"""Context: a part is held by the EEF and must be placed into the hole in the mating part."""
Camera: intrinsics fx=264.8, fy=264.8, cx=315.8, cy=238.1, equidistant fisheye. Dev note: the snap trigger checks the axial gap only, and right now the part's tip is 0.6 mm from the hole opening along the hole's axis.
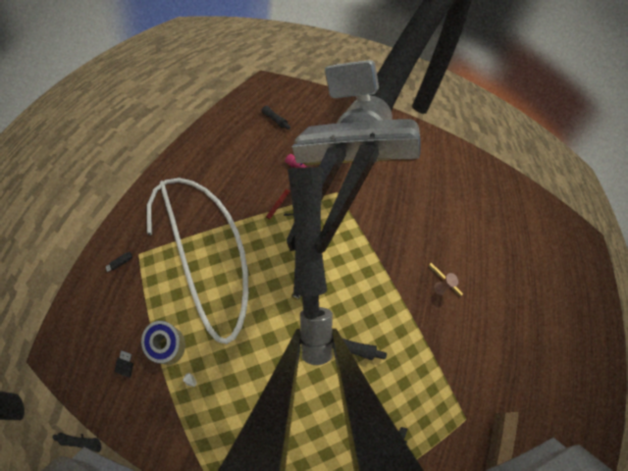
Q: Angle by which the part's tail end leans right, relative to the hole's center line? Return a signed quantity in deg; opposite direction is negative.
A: -1
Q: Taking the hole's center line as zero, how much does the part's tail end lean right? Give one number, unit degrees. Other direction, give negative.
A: -1
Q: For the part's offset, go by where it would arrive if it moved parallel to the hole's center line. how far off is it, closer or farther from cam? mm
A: closer, 5 mm
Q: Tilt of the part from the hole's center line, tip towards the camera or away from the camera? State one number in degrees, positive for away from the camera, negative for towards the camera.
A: 0
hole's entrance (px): [316, 313]
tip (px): [311, 315]
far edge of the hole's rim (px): [315, 309]
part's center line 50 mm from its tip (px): [307, 220]
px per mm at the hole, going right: 1.8
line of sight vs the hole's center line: 65°
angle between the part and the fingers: 59°
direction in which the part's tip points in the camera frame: [0.04, 0.99, 0.15]
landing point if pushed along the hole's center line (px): [311, 316]
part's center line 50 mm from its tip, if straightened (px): [309, 220]
